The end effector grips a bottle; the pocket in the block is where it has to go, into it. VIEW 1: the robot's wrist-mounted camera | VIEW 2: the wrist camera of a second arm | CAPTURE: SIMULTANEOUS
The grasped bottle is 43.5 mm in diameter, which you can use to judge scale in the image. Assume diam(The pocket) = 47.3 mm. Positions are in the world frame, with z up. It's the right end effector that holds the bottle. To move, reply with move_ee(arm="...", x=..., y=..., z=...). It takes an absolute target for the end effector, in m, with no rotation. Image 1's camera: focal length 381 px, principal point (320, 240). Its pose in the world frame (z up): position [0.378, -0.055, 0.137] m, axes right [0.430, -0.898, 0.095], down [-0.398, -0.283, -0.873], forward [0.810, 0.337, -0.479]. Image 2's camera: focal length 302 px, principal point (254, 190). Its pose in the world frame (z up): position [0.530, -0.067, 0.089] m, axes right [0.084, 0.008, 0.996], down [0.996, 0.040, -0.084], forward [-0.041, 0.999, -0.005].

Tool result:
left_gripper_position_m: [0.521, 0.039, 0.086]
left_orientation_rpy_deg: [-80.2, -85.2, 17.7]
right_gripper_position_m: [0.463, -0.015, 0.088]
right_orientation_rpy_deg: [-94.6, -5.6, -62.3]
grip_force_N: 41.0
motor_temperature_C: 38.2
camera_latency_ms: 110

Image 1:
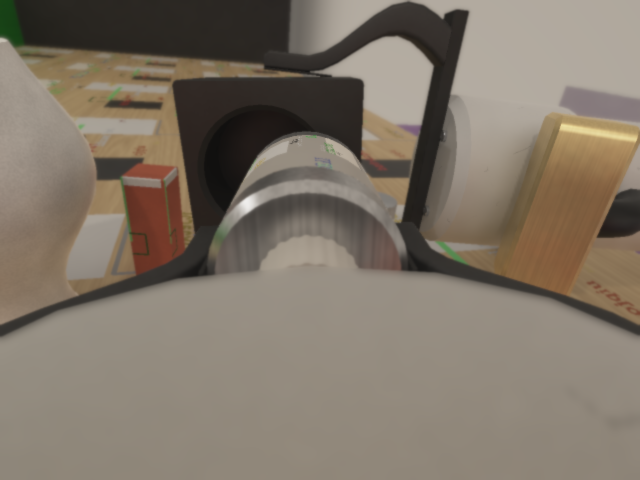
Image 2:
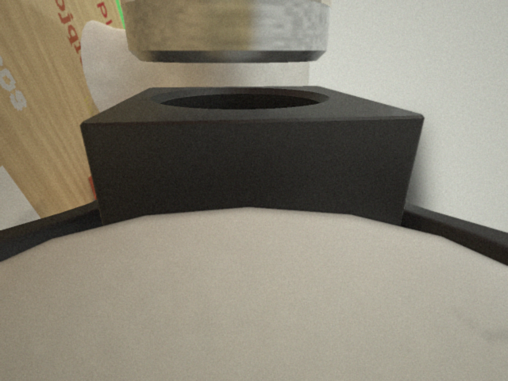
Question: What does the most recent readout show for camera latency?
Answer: 110 ms
